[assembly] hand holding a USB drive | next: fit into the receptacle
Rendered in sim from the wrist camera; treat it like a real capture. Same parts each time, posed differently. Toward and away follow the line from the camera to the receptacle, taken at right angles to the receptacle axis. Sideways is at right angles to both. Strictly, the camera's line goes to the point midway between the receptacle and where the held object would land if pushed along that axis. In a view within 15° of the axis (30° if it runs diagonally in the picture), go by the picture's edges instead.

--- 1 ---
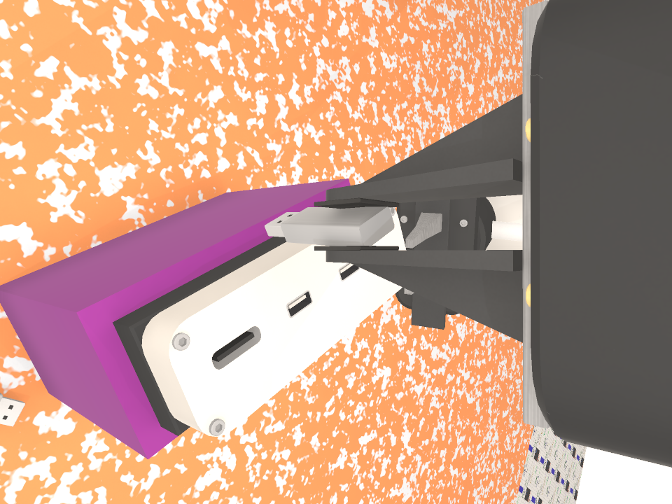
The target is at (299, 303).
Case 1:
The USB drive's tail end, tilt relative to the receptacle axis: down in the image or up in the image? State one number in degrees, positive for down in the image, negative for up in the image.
3
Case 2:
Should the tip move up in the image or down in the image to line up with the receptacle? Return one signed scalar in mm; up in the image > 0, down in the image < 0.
-30.6
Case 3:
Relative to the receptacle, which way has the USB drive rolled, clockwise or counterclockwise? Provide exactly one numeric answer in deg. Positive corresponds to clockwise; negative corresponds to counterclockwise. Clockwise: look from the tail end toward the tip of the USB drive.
-5
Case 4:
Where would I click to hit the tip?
(277, 223)
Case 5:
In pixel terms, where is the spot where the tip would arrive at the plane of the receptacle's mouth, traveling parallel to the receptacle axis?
(276, 223)
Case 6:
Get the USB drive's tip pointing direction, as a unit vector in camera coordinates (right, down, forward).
[-0.68, -0.06, 0.73]

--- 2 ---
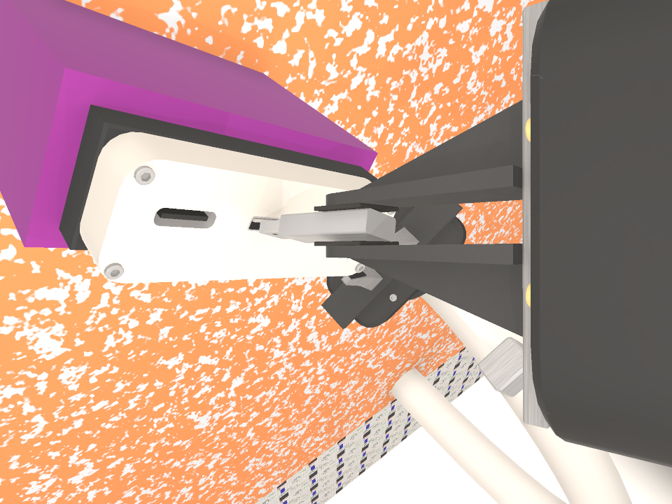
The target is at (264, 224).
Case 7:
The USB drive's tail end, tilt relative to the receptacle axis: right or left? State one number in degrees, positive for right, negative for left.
29
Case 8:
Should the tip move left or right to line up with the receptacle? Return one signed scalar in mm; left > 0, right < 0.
0.5
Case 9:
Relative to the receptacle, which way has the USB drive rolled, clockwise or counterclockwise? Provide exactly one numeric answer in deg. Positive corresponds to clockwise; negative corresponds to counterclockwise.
10
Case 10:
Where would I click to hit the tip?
(271, 230)
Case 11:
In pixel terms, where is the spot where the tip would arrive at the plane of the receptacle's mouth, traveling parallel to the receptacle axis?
(266, 225)
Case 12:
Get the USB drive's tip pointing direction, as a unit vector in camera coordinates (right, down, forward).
[-0.75, 0.00, 0.66]

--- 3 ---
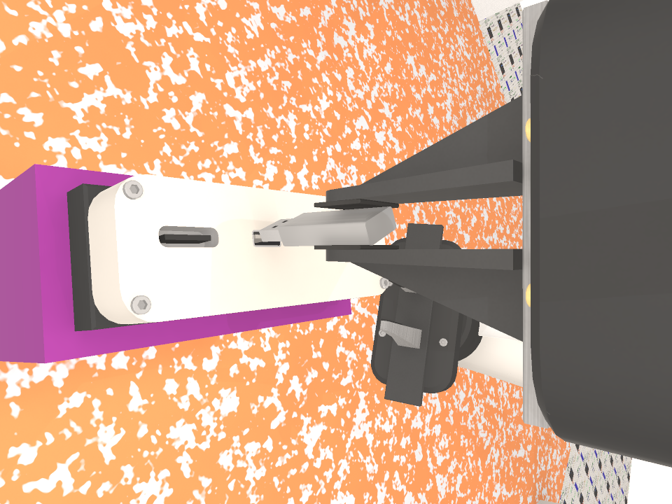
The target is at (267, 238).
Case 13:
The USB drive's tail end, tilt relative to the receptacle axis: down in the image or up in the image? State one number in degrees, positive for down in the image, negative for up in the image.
7
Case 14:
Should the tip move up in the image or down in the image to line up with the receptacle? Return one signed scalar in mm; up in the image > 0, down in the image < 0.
-2.6
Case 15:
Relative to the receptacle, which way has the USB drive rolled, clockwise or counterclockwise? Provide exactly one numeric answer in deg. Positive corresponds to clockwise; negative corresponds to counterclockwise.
-24
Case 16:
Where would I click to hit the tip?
(271, 230)
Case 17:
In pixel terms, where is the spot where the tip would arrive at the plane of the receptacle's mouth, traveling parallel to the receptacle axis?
(269, 230)
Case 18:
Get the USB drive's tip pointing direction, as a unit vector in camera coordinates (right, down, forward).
[-0.75, 0.00, 0.66]

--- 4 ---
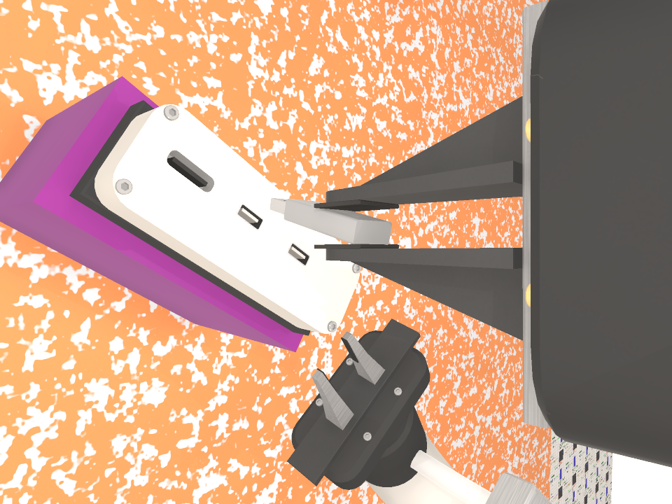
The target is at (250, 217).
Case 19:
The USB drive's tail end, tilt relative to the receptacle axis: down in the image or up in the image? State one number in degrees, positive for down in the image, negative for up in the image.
12
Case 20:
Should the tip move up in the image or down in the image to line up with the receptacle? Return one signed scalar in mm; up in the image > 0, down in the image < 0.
-4.4
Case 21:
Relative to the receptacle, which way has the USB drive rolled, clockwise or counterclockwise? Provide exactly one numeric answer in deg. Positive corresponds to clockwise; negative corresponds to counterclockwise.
-30
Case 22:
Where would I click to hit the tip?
(283, 204)
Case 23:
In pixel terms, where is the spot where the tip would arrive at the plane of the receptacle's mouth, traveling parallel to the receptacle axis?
(238, 207)
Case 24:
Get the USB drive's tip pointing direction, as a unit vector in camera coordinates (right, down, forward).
[-0.62, -0.24, 0.75]

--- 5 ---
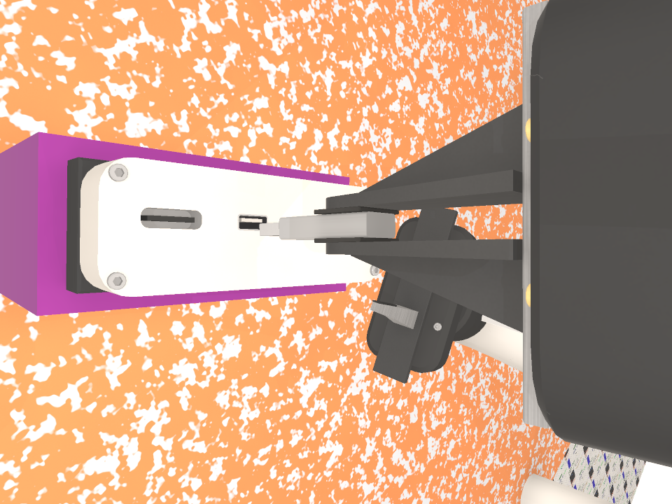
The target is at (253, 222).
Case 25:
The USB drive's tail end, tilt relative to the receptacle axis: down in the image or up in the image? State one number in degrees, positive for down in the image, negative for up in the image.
-3
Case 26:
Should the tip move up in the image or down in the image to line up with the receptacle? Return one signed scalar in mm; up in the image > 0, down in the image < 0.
2.8
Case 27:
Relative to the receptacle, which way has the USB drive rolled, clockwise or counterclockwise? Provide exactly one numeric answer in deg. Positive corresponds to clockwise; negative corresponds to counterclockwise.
0
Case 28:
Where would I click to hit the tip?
(271, 230)
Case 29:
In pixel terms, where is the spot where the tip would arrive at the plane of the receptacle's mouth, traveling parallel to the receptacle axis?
(256, 229)
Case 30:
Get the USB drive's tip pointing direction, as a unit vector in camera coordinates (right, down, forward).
[-0.75, 0.00, 0.66]
